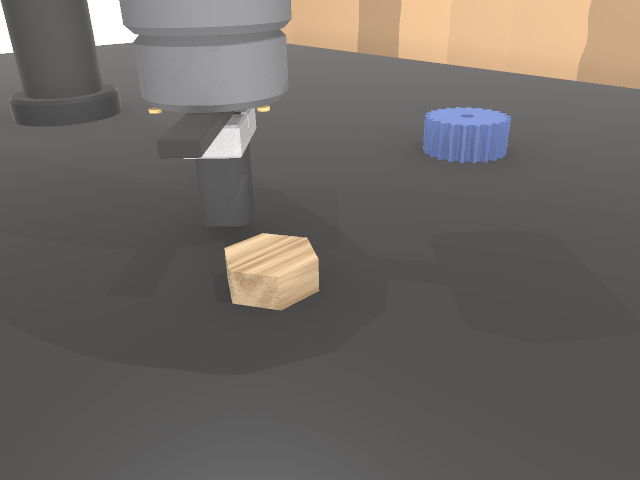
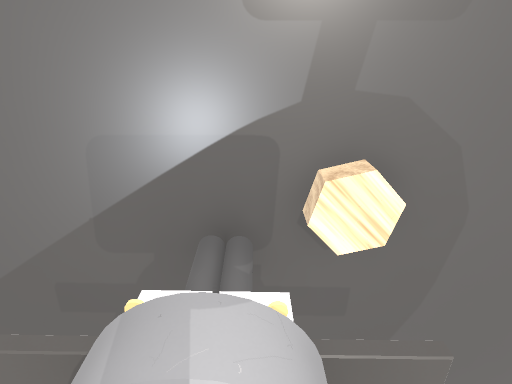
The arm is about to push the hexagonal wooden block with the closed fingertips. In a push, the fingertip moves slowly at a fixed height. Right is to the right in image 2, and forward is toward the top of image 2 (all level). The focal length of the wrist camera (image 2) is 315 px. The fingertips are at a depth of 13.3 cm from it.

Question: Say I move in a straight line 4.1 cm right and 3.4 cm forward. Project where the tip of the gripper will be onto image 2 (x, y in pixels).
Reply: (330, 182)

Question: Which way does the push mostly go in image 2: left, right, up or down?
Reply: right

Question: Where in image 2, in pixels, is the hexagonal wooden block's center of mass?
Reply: (351, 207)

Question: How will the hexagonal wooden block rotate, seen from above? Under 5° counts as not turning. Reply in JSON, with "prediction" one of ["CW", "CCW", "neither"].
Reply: {"prediction": "CW"}
